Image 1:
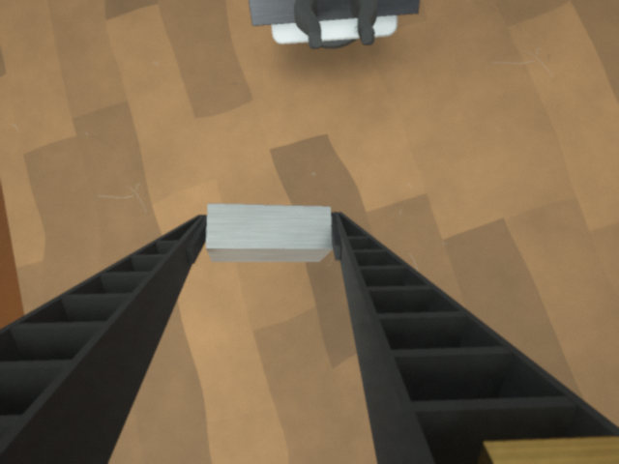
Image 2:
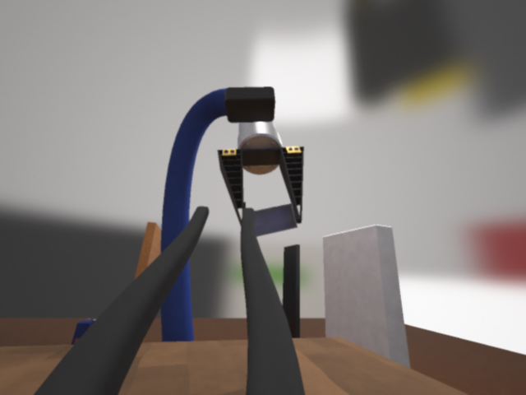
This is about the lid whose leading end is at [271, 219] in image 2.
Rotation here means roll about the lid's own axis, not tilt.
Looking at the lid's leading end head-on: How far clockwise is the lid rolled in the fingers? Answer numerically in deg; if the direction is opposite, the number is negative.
-9
